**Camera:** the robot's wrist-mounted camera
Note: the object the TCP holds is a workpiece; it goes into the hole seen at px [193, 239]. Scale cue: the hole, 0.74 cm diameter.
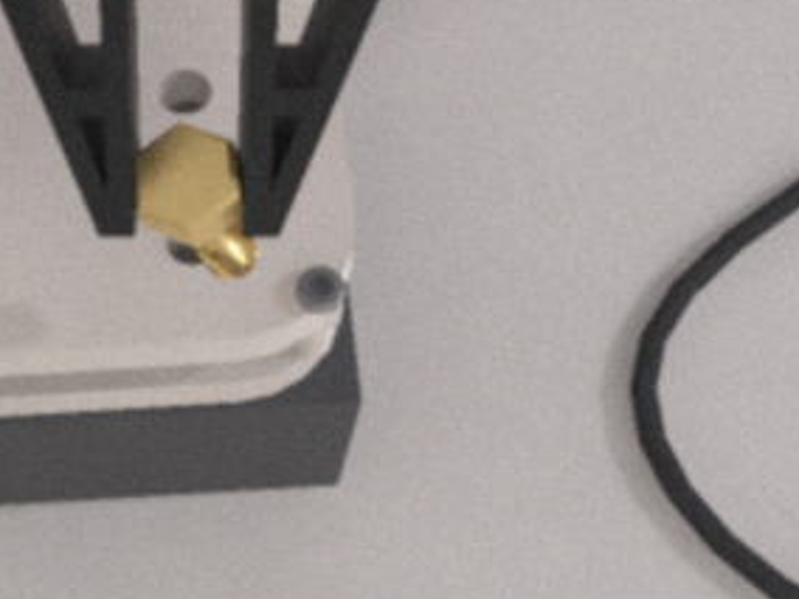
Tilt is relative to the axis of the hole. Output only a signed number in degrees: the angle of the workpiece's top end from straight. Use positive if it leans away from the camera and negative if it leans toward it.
-11
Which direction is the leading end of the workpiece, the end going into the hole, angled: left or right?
right
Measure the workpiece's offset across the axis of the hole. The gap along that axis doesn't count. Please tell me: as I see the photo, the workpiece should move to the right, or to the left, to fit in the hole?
To the left
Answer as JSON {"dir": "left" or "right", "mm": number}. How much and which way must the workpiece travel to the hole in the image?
{"dir": "left", "mm": 4.4}
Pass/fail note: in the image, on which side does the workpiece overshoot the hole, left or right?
Right
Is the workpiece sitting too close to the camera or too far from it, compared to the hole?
Too close
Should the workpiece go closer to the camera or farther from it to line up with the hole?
Farther
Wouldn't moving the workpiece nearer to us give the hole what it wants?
No
